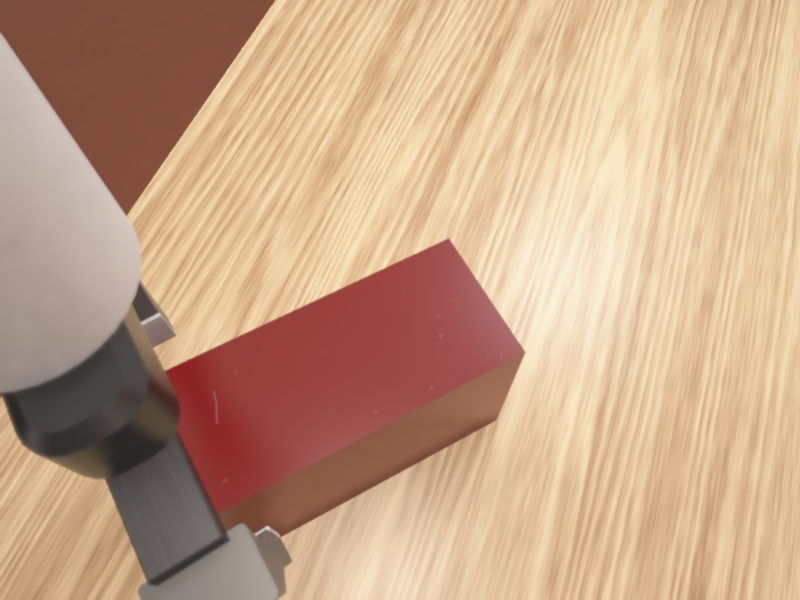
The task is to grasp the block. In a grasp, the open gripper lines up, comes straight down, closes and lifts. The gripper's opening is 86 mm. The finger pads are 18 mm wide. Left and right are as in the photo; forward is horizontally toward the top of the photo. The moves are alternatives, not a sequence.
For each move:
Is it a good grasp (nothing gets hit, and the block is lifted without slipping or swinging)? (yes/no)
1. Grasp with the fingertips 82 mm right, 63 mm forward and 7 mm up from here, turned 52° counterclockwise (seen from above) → no
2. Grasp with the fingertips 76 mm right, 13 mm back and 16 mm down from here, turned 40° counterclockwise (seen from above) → no
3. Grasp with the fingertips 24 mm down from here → no
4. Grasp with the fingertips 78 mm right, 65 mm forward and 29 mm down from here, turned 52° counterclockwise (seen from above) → no
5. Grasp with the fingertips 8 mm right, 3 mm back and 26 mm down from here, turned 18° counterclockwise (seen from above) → no
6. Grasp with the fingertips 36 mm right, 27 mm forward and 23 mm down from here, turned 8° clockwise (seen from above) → yes
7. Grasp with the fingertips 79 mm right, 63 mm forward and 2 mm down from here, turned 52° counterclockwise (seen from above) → no
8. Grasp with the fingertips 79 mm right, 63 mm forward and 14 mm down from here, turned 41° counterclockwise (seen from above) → no
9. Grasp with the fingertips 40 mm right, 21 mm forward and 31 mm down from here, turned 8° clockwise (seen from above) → yes
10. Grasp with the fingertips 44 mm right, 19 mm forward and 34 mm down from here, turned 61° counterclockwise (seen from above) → no
